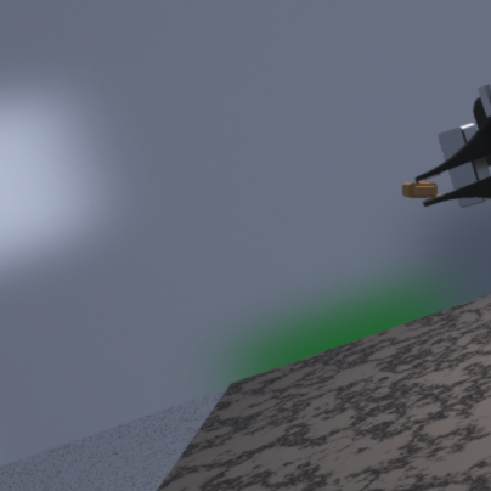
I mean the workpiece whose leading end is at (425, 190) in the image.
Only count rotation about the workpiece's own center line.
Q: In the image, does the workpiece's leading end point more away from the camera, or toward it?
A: toward
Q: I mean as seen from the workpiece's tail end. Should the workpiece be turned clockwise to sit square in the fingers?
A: yes
